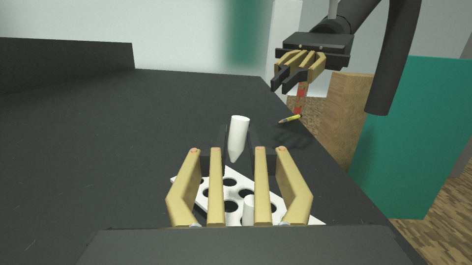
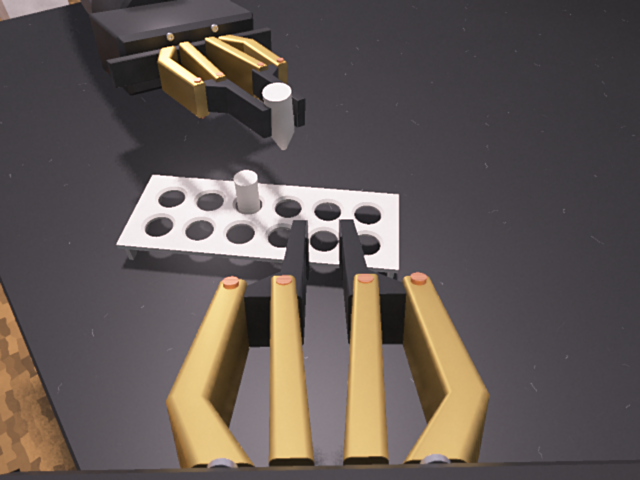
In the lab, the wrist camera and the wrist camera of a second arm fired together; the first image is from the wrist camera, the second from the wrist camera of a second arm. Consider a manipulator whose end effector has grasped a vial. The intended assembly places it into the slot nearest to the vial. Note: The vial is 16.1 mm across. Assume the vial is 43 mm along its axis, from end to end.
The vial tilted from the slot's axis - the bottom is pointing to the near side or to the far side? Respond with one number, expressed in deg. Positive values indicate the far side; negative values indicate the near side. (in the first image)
-4.2
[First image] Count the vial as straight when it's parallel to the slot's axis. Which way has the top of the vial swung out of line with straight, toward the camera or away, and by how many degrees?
Away from the camera, 4.2°
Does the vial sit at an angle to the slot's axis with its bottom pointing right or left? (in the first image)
left
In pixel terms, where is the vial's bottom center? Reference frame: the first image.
[232, 161]
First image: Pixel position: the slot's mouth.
[229, 204]
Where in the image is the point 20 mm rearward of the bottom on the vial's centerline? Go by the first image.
[236, 142]
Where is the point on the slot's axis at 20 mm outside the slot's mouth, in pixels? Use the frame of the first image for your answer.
[230, 188]
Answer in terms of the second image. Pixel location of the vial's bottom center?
[283, 147]
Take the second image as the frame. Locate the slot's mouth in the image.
[288, 206]
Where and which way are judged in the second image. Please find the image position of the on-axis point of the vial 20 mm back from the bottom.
[280, 123]
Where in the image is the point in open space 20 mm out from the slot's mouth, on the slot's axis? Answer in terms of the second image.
[287, 185]
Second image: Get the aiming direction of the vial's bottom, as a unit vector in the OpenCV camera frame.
[0.03, 0.58, 0.81]
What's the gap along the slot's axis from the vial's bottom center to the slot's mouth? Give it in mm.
51.8 mm
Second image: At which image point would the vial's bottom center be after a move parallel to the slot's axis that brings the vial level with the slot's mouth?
[286, 206]
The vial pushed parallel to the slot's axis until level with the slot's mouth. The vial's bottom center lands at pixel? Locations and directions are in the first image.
[229, 204]
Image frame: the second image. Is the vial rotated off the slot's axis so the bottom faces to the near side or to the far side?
far side
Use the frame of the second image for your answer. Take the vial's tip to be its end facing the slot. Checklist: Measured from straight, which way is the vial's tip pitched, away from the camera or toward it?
The tip is pitched 6.7° away from the camera.
